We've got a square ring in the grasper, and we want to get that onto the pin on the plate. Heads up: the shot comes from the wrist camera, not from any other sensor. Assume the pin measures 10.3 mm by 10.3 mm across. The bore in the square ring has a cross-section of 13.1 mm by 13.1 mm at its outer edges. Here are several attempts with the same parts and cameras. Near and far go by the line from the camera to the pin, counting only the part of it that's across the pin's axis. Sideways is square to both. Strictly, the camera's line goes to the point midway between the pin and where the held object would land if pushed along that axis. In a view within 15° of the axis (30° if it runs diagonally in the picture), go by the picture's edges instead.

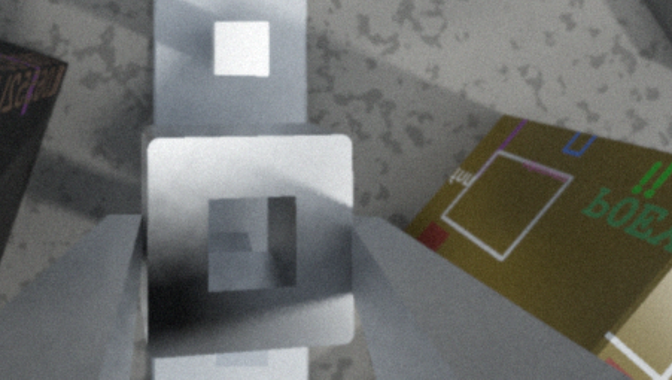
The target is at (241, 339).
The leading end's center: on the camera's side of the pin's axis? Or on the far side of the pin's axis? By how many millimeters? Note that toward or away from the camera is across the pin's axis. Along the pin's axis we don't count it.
28 mm to the camera's side
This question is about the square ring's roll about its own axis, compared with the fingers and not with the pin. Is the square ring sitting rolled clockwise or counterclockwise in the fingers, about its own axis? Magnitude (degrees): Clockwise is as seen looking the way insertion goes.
0.1° counterclockwise
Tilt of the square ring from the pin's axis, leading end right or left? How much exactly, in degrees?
9.2° left
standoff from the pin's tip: 13 mm

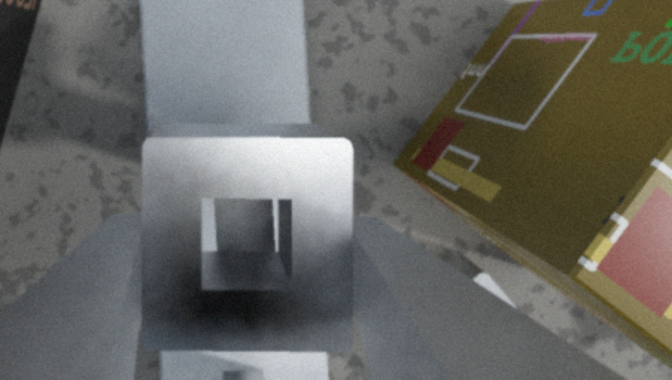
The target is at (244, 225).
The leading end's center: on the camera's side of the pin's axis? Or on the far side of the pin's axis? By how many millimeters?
3 mm to the camera's side
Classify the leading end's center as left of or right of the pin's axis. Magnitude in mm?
0 mm
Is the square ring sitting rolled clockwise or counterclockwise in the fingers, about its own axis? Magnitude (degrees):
0.0°
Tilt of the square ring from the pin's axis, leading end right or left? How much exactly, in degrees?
0.0°
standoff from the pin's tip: 2 mm

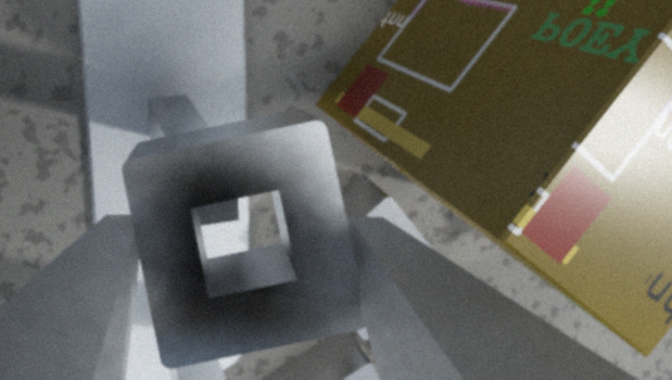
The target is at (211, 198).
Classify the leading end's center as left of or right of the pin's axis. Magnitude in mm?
3 mm right
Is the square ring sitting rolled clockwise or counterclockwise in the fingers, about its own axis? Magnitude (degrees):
12.1° counterclockwise
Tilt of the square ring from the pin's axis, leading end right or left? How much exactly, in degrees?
5.7° right
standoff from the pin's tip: 6 mm

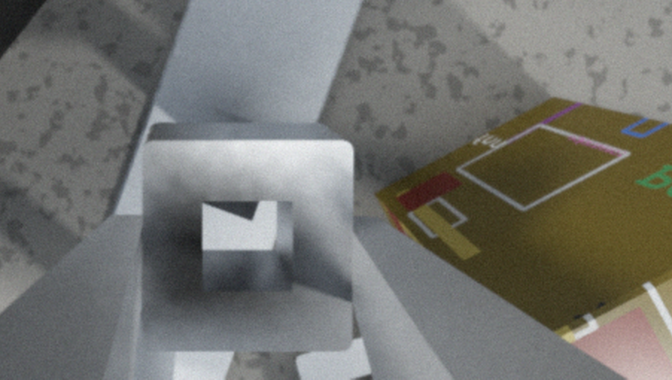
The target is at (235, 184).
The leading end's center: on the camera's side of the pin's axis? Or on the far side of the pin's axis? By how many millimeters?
3 mm to the far side
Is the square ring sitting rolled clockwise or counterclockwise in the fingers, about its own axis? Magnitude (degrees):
0.0°
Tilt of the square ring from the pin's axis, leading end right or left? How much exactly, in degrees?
2.2° left
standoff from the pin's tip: 4 mm

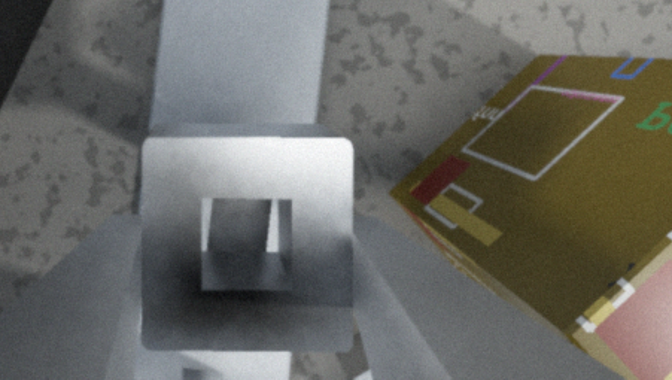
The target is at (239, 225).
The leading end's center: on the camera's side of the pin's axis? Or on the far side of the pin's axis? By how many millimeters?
2 mm to the camera's side
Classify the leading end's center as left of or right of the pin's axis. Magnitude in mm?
0 mm
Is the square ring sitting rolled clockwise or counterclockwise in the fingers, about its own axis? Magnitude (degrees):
0.0°
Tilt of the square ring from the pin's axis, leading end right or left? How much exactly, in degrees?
0.0°
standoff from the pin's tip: 0 mm

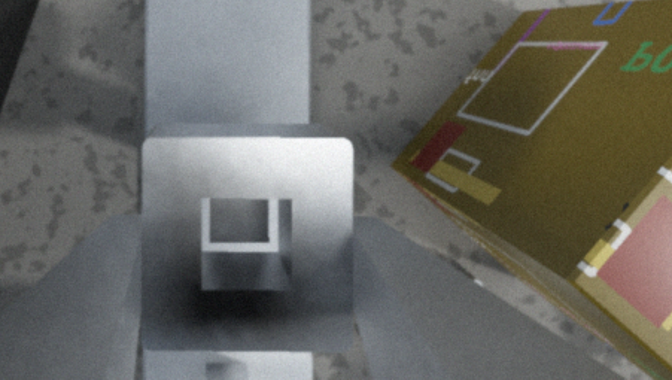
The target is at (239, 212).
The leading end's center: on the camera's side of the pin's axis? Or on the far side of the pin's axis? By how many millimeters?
0 mm
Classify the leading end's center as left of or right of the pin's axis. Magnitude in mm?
0 mm
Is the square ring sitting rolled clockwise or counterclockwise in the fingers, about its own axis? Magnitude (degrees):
0.0°
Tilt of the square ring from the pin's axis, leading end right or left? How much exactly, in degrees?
0.0°
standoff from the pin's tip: 0 mm

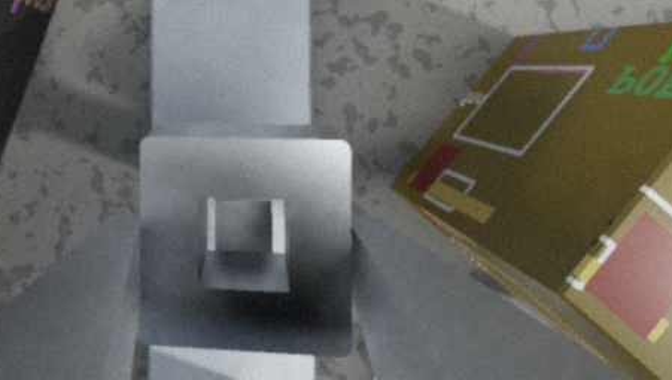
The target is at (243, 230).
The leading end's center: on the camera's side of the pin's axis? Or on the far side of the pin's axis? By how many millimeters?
4 mm to the camera's side
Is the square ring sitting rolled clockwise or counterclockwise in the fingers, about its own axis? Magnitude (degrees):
0.1° counterclockwise
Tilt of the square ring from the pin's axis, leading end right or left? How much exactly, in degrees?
6.4° right
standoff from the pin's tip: 4 mm
